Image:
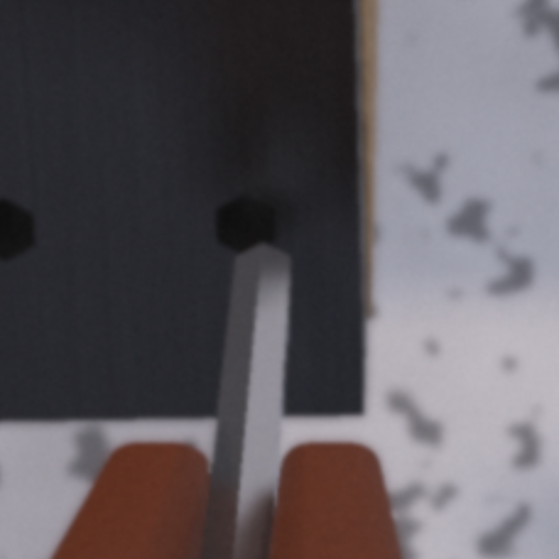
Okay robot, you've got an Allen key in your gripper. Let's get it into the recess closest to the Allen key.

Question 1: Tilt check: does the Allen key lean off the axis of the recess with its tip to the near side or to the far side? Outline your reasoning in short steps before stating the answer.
If it were straight, the Allen key would be seen about 24° from end-on
It's seen about 32° from end-on
Its back end leans 32 - 24 = 8° to the far side, so its tip points to the near side
Final answer: Near side
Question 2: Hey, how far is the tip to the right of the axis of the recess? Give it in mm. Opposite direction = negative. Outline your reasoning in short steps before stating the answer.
Tip at (263, 268), recess at (245, 225)
Gap along the axis ≈ 5.6 mm
Pushed straight in, it lands at (268, 240)
Its miss has a component of 25.0 px right
Scale that way ≈ 12.6 px/mm
Offset = 25.0 / 12.6 = 2.0 mm
Final answer: 2.0
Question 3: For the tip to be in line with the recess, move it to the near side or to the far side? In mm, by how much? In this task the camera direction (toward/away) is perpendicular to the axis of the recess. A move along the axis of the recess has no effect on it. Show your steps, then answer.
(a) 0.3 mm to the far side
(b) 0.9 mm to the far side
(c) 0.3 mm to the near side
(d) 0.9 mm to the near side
Tip at (263, 268), recess at (245, 225)
Gap along the axis ≈ 5.6 mm
Pushed straight in, it lands at (268, 240)
Its miss has a component of 10.4 px to the far side
Scale that way ≈ 11.76 px/mm
Offset = 10.4 / 11.76 = 0.9 mm
Final answer: d
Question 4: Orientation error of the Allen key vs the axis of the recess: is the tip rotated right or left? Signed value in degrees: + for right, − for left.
-2
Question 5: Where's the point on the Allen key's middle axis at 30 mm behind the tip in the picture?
(240, 527)
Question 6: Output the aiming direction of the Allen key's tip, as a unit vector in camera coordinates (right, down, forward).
[-0.02, -0.38, 0.92]
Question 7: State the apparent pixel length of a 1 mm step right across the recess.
12.6
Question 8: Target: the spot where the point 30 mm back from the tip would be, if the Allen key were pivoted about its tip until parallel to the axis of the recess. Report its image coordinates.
(230, 464)
